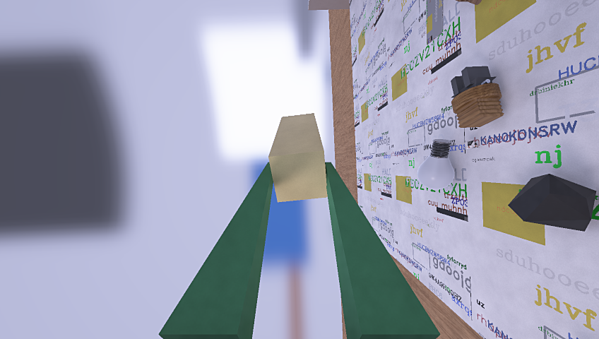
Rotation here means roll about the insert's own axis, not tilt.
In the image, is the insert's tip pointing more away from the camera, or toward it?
Away

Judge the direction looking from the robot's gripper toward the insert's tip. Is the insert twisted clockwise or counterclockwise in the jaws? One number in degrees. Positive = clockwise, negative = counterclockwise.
-7

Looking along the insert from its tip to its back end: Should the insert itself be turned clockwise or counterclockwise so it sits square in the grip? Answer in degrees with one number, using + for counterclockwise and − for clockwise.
7

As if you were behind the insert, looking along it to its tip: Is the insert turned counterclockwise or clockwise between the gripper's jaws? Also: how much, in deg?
7 degrees counterclockwise
